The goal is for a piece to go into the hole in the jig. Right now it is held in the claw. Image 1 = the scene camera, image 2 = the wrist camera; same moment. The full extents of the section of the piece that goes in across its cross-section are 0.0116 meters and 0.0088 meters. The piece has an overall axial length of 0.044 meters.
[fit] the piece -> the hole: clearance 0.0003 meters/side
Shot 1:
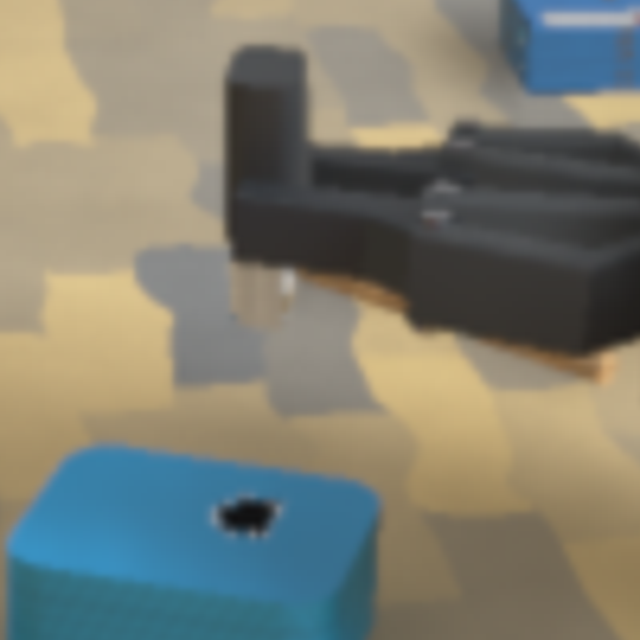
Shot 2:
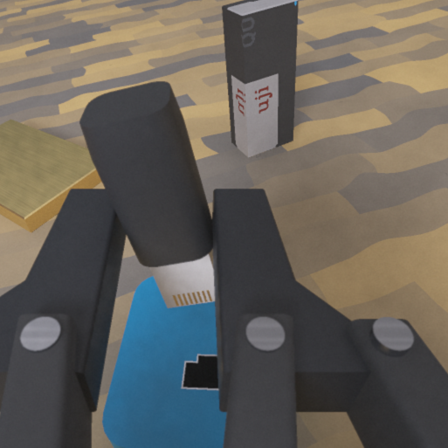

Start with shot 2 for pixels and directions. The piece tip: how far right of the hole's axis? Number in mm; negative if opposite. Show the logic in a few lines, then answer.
Leading end at [195, 292], hole at [206, 375]
Gap along the axis ≈ 36.8 mm
Pushed straight in, it lands at [211, 379]
Its miss has a component of 3.7 px right
Scale that way ≈ 3.74 px/mm
Offset = 3.7 / 3.74 = 1.0 mm
=> 1.0

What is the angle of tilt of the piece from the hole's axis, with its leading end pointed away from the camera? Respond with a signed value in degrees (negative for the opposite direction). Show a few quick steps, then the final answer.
If it were straight, the piece would be seen about 39° from end-on
It's seen about 42° from end-on
Its back end leans 42 - 39 = 3° farther from the camera, so its leading end points closer to the camera
=> -3

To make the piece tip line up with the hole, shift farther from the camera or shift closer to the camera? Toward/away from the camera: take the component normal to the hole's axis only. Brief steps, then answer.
Shot 2: leading end at [195, 292], hole at [206, 375]
Shot 1: leading end at [267, 310], hole at [251, 516]
Let g be the gap along the axis, d the offset away from shot 2's camera, and s the offset to the right in shot 2
s ≈ 1.0 mm
In shot 2 it looks 16.5 mm out along the axis: 0.48 g + 0.88 d - 0.01 s = 16.5
In shot 1 it looks 32.9 mm out along the axis: 0.88 g - 0.01 d + 0.47 s = 32.9
Solving: g = 36.8 mm, d = -1.3 mm
=> Farther

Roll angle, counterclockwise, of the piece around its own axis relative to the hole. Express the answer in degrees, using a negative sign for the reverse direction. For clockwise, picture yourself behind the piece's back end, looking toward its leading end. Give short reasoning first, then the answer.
Across its leading end, its midline runs from [168, 296] to [222, 288]
Matched to the hole, that would run from [169, 294] to [222, 290]
So it's rolled about 6° counterclockwise
=> 6
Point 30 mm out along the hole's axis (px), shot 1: [257, 351]
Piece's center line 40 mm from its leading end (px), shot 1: [266, 88]
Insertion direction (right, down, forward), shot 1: [-0.05, 0.92, 0.38]
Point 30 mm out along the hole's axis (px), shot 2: [193, 307]
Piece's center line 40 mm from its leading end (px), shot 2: [134, 126]
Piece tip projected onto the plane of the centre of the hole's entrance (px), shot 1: [259, 514]
